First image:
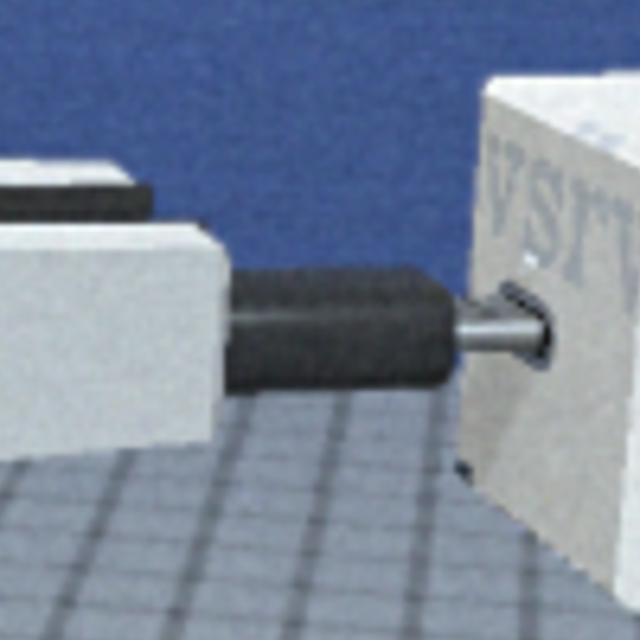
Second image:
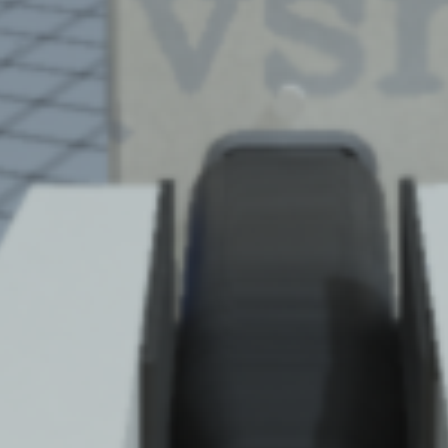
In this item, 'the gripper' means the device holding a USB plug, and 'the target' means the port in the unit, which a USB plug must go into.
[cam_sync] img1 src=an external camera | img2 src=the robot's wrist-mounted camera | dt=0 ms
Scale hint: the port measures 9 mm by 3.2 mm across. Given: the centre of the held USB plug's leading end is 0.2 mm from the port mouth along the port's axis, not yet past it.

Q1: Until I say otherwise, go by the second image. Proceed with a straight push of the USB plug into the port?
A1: Yes. It's lined up and straight, so guide it straight in.
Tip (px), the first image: (522, 322)
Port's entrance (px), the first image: (524, 325)
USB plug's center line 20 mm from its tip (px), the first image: (254, 331)
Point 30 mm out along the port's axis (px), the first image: (120, 338)
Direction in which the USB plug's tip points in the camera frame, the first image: [0.98, -0.03, 0.18]
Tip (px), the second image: (287, 167)
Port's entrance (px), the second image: (289, 169)
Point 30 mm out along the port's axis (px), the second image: (291, 383)
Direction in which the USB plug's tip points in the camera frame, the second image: [0.00, -0.17, 0.99]
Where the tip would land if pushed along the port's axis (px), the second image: (287, 167)
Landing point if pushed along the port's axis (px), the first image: (524, 322)
